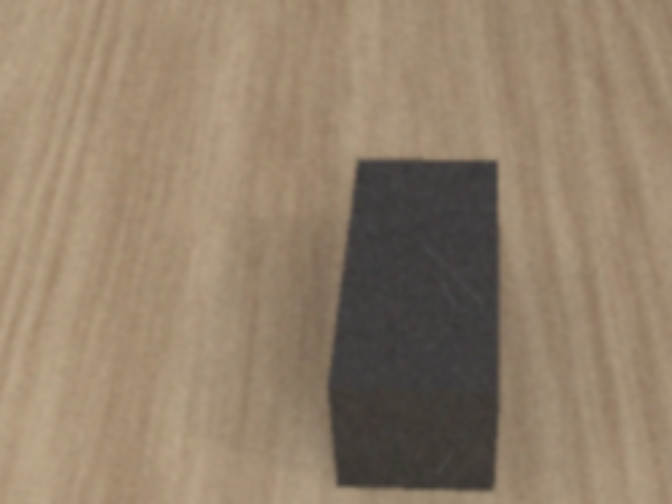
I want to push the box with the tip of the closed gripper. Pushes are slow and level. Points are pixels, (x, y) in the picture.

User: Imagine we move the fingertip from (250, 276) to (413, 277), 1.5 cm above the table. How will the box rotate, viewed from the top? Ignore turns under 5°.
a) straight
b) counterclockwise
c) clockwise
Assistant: c
